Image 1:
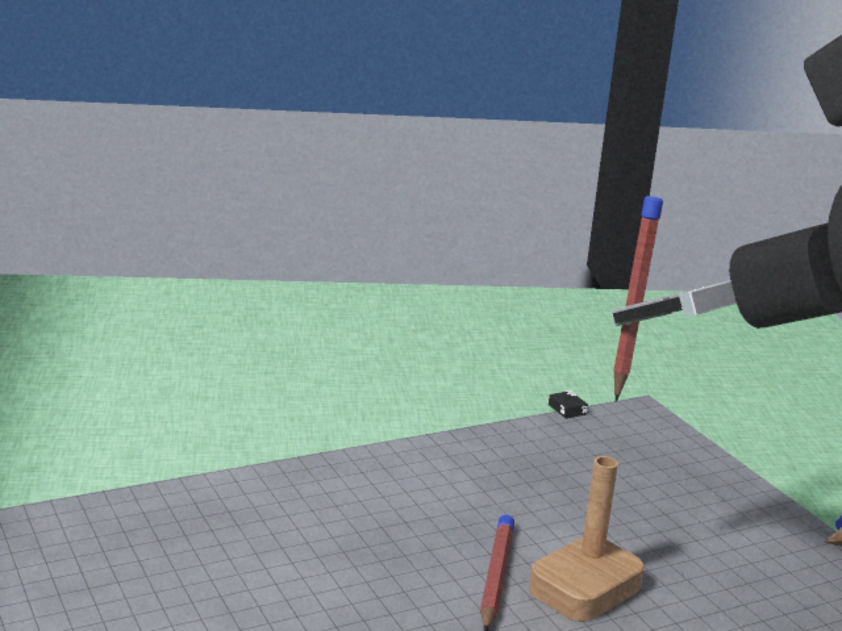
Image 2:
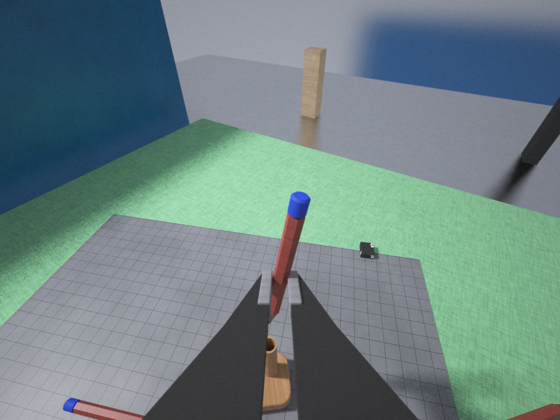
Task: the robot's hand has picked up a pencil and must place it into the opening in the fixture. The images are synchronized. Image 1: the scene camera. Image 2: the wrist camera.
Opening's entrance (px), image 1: [606, 461]
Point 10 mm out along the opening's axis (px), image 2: [268, 338]
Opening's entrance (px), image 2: [268, 344]
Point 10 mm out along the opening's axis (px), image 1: [608, 443]
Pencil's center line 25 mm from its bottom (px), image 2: [275, 299]
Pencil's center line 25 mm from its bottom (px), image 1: [625, 349]
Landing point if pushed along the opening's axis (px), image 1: [607, 461]
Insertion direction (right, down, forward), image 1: [-0.07, 0.92, 0.39]
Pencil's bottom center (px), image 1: [615, 401]

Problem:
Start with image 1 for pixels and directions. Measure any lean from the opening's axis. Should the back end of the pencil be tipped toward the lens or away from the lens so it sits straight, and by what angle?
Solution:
Toward the lens, 10°

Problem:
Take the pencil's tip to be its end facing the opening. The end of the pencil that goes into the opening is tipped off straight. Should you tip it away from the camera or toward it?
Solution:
away
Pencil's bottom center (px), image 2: [269, 323]

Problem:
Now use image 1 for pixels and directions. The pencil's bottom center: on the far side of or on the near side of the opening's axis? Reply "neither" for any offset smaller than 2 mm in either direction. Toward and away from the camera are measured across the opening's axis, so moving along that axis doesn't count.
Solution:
neither

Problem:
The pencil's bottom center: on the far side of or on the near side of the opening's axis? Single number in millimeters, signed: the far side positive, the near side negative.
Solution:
0.9
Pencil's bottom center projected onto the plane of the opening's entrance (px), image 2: [270, 344]

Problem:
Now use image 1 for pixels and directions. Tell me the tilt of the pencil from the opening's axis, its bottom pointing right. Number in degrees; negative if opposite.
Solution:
-2

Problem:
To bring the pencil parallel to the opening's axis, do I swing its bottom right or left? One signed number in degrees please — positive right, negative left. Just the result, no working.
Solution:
2
